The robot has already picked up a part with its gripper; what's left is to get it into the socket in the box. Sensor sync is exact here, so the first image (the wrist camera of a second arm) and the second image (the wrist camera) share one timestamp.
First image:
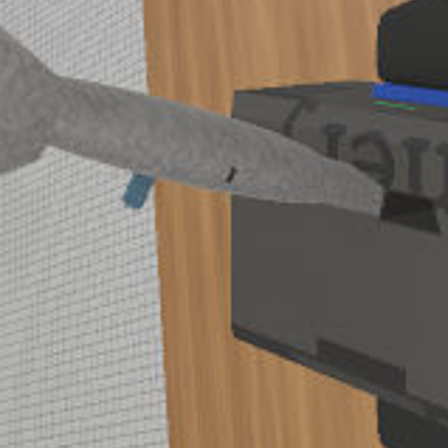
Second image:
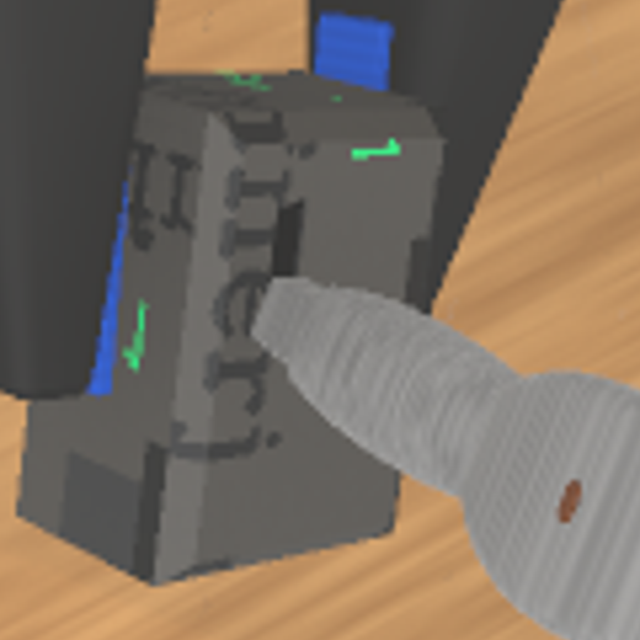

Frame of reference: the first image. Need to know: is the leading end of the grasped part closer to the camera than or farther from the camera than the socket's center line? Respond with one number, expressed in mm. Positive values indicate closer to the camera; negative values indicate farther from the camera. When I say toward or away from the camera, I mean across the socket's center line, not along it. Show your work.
The first image: leading end at x=362, y=187, socket at x=408, y=211
The second image: leading end at x=273, y=309, socket at x=287, y=244
Let g be the gap along the axis, d the offset away from the first image's camera, and s the offset downward in the first image
s ≈ -2.2 mm
In the first image it looks 2.9 mm out along the axis: 0.7 g + 0.72 d + 0.01 s = 2.9
In the second image it looks 4.1 mm across the axis (down is positive): 0.83 d - 0.55 s = 4.1
Solving: g = 0.6 mm, d = 3.5 mm
Final answer: -3.5
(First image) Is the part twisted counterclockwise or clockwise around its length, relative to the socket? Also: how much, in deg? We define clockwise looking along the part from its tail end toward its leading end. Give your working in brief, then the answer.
Across its leading end, its midline runs from x=357, y=199 to x=368, y=176
Matched to the socket, that would run from x=360, y=200 to x=365, y=174
So it's rolled about 18° clockwise
Final answer: Clockwise, 18°
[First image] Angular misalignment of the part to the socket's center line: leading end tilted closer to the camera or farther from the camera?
Farther
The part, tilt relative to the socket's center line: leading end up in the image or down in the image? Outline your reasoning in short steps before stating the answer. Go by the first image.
Leading end at x=362, y=187
20 mm back along its center line: x=148, y=134
If it were straight, that would be at x=136, y=226
The difference has a component of 87.6 px up in the image
At about 16.13 px/mm, that's 87.6 / 16.13 = 5.4 mm
Its tail end leans asin(5.4 / 20) = 16° that way, so its leading end points down in the image
Final answer: Down
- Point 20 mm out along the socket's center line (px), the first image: x=180, y=254
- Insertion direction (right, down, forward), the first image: [0.80, 0.00, 0.60]
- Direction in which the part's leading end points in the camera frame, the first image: [0.76, 0.29, 0.58]
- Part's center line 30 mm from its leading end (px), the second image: x=529, y=459
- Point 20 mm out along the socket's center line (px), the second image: x=526, y=324
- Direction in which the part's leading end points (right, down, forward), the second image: [-0.49, -0.13, 0.86]
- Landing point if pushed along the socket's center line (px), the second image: x=267, y=307
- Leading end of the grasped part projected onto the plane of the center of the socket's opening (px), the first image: x=368, y=187
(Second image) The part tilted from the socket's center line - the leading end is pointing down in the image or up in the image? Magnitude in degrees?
Up, 5°
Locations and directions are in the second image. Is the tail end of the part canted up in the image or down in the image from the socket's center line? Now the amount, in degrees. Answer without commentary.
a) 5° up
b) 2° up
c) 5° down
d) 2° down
c
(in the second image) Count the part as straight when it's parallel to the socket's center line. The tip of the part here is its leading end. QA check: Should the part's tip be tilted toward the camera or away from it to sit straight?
The tip should be tilted 16° toward the camera.
